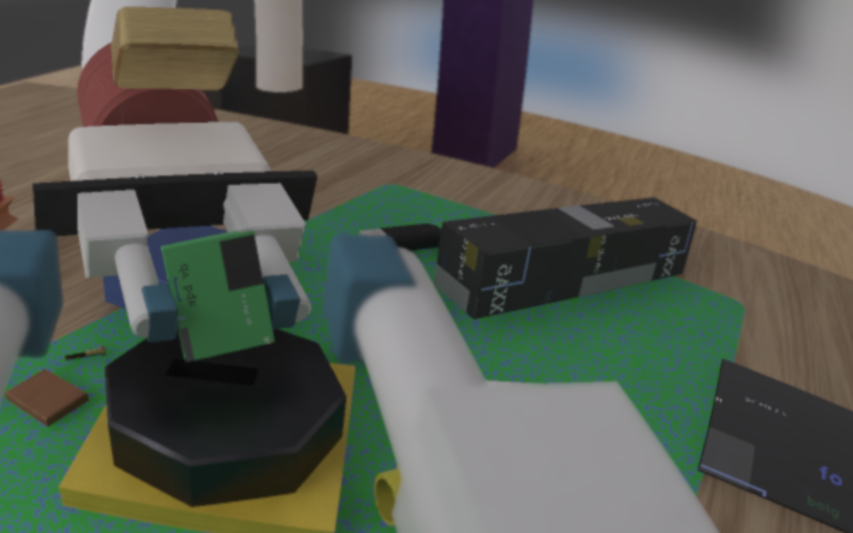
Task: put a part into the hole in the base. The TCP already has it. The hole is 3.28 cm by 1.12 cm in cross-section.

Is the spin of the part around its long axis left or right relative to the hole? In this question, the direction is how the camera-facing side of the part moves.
right

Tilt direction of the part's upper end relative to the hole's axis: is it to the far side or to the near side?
far side

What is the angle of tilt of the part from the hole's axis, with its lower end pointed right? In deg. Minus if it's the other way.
10

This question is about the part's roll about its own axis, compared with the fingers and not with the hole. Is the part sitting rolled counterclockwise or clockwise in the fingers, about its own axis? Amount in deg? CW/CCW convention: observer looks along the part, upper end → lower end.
clockwise, 7°

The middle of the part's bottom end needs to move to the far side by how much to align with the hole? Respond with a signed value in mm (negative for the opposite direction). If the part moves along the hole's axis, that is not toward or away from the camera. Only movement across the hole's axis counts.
1
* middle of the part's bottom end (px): (228, 348)
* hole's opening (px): (212, 371)
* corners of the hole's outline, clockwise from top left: (173, 358), (259, 368), (253, 386), (165, 375)
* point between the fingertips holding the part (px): (225, 320)
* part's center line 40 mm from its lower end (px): (206, 239)
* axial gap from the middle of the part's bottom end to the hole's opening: 11 mm
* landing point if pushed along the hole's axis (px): (228, 373)
